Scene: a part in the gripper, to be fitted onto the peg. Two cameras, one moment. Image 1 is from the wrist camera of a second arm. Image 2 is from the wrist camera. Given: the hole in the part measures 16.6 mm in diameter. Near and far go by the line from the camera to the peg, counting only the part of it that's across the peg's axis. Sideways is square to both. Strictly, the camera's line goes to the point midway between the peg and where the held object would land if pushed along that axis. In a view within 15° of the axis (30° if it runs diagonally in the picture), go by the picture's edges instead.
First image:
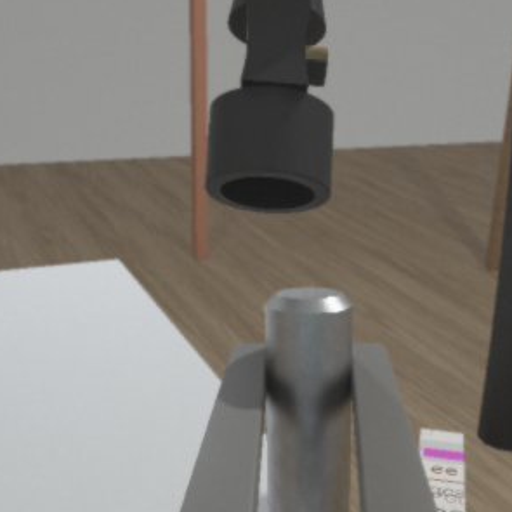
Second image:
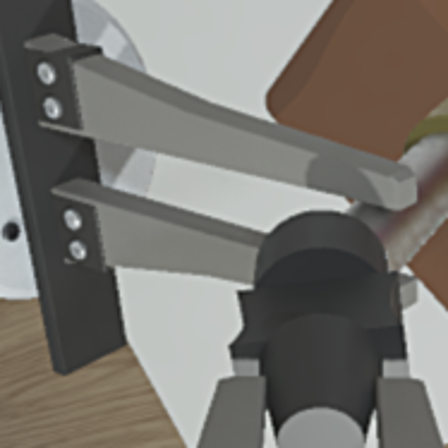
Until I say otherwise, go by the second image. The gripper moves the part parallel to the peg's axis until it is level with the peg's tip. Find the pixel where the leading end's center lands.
(359, 232)
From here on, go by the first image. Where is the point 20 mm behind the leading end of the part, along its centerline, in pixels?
(273, 86)
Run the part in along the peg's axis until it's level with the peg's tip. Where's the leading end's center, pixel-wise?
(268, 290)
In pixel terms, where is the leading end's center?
(267, 193)
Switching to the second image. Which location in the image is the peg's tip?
(346, 268)
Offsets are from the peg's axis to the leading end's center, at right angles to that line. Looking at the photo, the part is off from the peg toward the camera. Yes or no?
Yes
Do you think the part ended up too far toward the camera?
Yes
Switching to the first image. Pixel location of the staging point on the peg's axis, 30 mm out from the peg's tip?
(308, 116)
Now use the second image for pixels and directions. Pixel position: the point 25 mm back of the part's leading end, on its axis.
(321, 346)
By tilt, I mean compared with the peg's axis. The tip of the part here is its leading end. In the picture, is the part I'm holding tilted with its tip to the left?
Yes
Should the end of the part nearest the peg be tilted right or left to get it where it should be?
right
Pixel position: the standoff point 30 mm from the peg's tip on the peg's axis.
(275, 341)
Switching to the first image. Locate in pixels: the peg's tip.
(308, 293)
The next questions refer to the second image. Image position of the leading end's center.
(321, 270)
